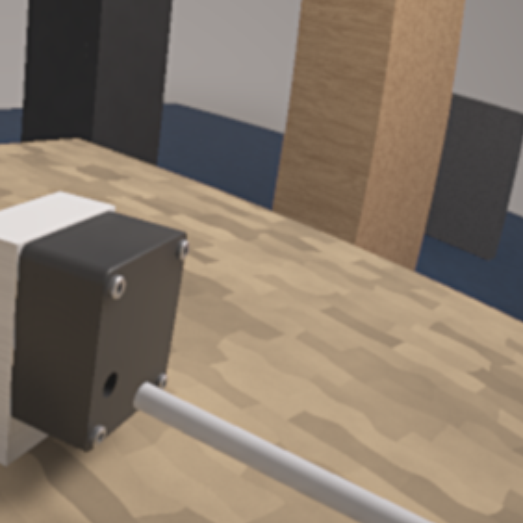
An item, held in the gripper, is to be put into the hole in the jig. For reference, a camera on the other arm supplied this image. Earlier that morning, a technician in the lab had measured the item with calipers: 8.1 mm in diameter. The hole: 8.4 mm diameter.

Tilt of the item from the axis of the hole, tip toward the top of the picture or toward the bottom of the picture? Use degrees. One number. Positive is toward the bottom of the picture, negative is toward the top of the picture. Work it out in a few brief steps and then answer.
Tip at (142, 396)
50 mm back along its center line: (293, 472)
If it were straight, that would be at (301, 460)
The difference has a component of 13.4 px toward the bottom of the picture
At about 3.81 px/mm, that's 13.4 / 3.81 = 3.5 mm
Its back end leans asin(3.5 / 50) = 4° that way, so its tip points toward the top of the picture
=> -4

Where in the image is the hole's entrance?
(110, 384)

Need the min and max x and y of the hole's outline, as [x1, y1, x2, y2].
[102, 371, 117, 398]

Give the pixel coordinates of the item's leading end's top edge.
(148, 383)

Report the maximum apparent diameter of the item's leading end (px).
28 px

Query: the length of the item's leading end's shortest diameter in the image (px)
12 px

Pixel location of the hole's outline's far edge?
(115, 387)

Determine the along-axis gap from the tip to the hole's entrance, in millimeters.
10.3 mm

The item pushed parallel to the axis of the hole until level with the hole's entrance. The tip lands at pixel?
(111, 383)
